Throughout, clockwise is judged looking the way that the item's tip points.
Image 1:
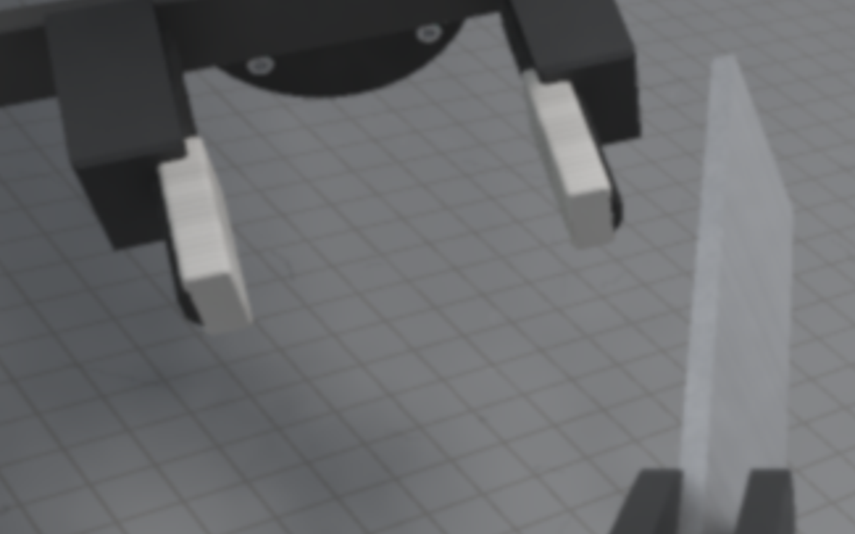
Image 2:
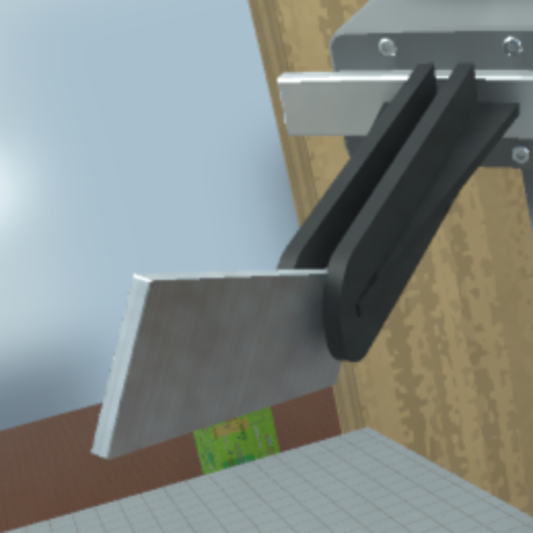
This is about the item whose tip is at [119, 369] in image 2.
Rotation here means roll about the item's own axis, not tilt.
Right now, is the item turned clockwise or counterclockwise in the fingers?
counterclockwise
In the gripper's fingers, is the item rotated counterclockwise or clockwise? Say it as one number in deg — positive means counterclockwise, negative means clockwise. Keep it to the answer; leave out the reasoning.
14
